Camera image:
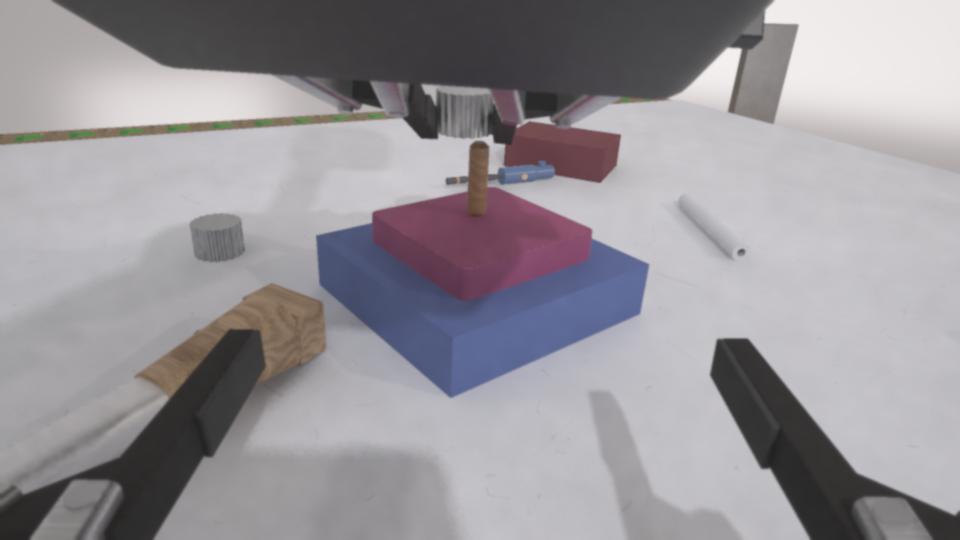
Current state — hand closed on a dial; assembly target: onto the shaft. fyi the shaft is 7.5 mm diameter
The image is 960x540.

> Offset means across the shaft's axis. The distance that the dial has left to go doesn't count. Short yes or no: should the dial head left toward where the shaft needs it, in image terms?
No
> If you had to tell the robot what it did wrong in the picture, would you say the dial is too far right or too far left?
I'd say it's too far left.
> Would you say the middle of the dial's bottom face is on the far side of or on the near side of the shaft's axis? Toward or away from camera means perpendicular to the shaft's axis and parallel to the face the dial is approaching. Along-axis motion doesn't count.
near side
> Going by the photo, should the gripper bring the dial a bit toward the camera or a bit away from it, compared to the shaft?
A bit away from the camera, 4.0 mm.
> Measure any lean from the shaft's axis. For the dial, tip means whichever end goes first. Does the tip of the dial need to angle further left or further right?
Further left
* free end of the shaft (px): [479, 141]
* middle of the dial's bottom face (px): [465, 131]
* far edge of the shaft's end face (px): [479, 140]
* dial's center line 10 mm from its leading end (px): [466, 102]
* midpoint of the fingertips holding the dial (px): [466, 129]
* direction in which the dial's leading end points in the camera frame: [-0.02, 0.89, 0.46]
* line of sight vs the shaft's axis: 76 degrees
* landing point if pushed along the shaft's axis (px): [465, 144]
